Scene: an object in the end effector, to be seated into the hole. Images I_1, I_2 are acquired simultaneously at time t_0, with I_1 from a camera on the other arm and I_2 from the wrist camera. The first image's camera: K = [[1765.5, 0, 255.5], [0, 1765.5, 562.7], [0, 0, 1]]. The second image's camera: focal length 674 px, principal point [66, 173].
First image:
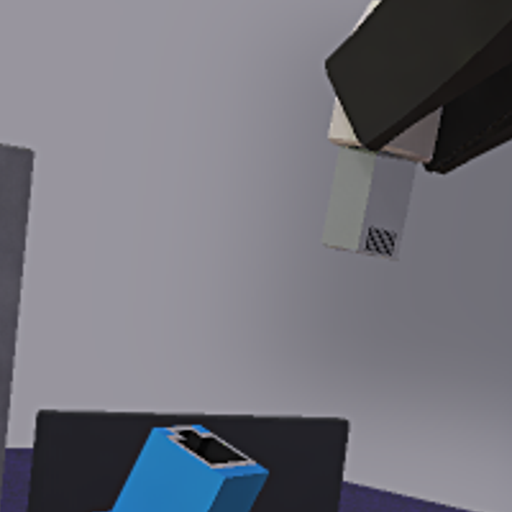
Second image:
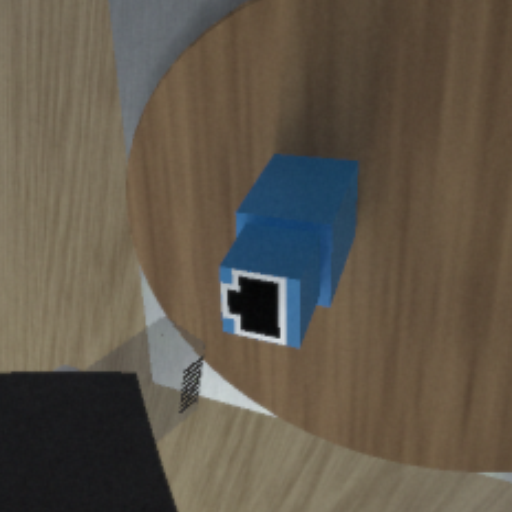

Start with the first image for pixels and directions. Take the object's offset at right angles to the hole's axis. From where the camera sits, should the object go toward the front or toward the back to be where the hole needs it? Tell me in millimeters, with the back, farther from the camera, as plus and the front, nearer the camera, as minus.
-14.3 mm

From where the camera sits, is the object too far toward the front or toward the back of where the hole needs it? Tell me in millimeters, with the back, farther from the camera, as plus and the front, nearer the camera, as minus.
+14.3 mm

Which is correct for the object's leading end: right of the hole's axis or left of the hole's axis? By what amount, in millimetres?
6.0 mm right

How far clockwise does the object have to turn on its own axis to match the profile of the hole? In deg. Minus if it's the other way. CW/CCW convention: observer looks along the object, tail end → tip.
-9

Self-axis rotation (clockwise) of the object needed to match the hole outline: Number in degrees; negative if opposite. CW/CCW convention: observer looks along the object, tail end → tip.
-9

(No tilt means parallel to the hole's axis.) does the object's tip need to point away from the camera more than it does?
yes

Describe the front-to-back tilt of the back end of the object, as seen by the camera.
Leaning away from the camera

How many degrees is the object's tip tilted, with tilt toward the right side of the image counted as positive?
16°
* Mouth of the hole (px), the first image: [212, 450]
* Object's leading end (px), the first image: [359, 253]
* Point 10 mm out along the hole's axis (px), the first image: [242, 392]
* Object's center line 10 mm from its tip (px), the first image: [372, 186]
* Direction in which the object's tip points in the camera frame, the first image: [-0.19, 0.97, 0.17]
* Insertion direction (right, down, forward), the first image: [-0.45, 0.83, 0.32]
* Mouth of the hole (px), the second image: [259, 307]
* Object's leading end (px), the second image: [182, 361]
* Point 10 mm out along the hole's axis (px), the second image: [242, 342]
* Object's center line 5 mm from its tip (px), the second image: [155, 381]
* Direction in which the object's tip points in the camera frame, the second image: [0.75, -0.34, 0.56]
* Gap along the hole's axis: 33.9 mm
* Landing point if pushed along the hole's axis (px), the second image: [257, 231]
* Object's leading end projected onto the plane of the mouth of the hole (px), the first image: [258, 445]
